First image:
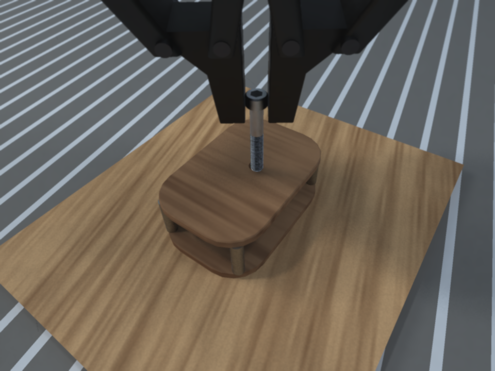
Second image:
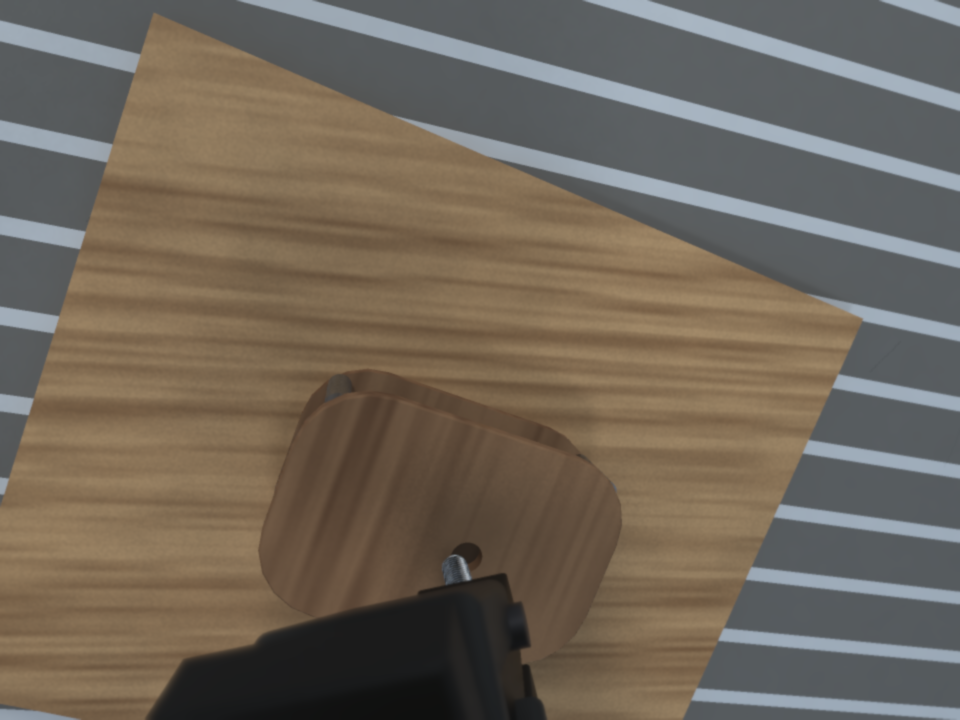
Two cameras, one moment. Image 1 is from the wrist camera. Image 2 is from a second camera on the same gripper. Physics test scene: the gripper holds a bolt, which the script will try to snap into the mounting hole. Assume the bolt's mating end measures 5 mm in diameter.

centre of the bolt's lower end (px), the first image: (257, 167)
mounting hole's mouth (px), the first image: (256, 165)
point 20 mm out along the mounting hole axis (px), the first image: (256, 125)
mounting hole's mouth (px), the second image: (466, 557)
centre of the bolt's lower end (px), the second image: (454, 566)
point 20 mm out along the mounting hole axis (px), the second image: (484, 612)
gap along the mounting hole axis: 1 mm
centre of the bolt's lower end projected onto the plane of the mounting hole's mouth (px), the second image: (453, 562)
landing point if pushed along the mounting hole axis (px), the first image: (257, 170)

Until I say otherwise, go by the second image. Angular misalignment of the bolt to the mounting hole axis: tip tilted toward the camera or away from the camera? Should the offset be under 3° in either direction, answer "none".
none

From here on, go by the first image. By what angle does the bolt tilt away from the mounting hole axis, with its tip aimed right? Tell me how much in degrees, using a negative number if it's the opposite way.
0

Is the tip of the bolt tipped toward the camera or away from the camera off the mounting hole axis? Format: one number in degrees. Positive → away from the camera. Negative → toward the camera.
0
